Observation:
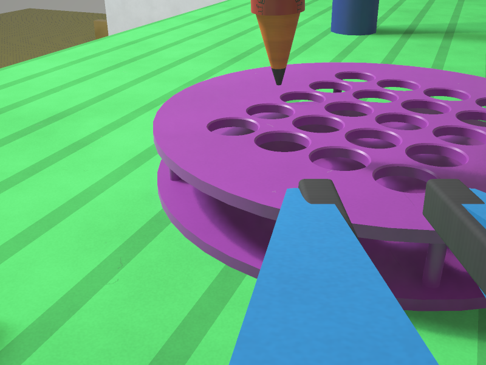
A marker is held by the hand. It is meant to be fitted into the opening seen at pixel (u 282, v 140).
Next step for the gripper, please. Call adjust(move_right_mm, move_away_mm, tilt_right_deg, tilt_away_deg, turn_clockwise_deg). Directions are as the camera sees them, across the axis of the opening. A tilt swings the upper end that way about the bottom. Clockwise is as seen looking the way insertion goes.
adjust(1.9, 8.5, 2, 1, 0)
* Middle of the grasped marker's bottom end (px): (278, 84)
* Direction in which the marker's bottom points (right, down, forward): [0.05, 0.88, 0.46]
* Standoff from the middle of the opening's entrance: 23.6 mm
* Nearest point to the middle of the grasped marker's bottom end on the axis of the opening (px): (284, 77)
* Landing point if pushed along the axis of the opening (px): (276, 149)
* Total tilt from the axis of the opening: 3°
